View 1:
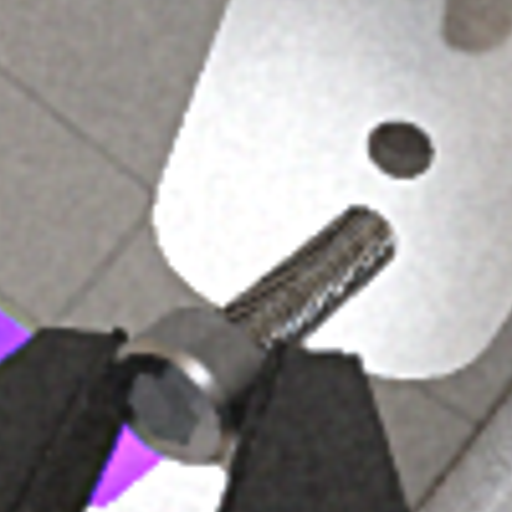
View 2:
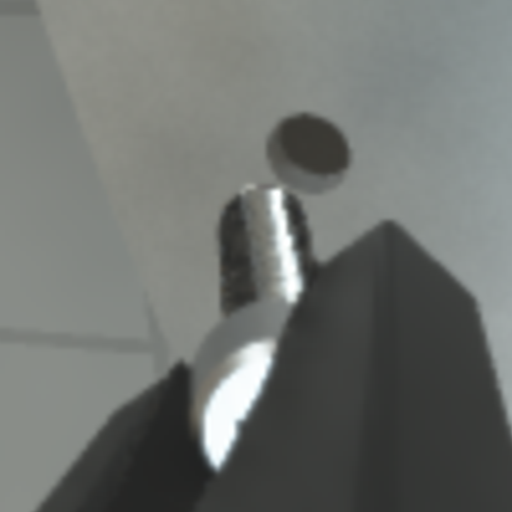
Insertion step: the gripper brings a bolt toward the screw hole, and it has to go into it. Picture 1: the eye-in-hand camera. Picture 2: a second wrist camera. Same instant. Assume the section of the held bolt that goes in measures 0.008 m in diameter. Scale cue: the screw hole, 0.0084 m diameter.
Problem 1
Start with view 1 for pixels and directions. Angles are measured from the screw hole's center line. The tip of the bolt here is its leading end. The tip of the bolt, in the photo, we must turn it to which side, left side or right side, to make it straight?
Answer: left
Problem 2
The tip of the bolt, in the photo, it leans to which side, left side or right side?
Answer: right
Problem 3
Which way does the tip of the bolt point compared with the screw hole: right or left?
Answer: Right
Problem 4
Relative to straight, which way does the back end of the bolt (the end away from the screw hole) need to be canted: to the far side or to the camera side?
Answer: Far side
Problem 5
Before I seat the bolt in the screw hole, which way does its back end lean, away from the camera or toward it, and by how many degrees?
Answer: Toward the camera, by 5 degrees.
